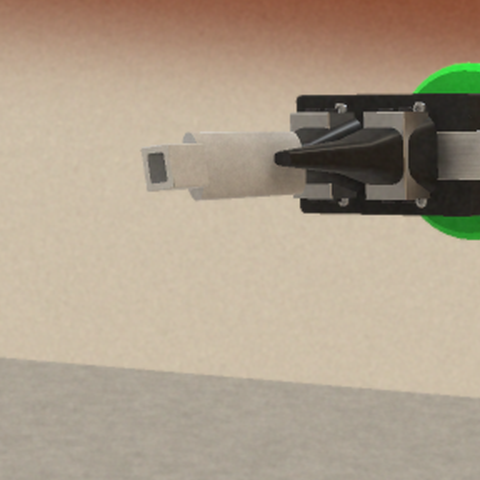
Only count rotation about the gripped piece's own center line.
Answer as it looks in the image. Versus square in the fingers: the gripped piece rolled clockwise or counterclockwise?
counterclockwise
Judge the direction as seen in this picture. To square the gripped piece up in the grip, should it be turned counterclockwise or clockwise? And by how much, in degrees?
clockwise, 6.8°
